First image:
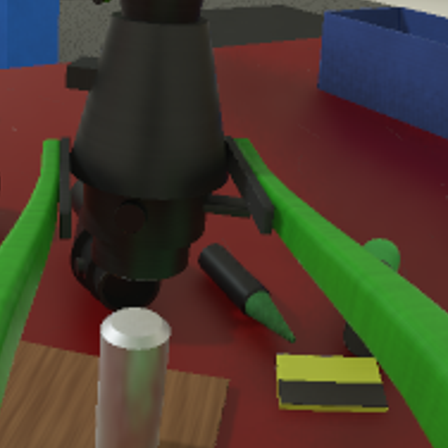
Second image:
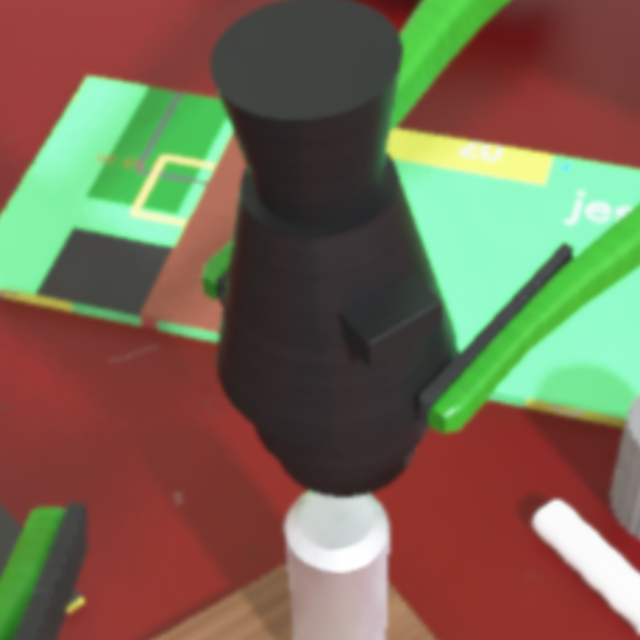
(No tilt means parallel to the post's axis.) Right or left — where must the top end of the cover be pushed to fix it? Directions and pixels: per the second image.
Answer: It must be pushed to the right.
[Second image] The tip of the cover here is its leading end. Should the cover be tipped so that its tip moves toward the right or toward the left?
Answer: Its tip should move toward the left.
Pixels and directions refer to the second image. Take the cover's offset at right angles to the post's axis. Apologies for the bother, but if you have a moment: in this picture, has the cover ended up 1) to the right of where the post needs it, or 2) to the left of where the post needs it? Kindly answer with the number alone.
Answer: 1
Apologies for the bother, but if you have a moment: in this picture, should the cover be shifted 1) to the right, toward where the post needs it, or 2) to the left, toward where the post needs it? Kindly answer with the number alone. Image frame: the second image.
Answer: 2
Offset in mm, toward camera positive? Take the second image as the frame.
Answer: -1 mm
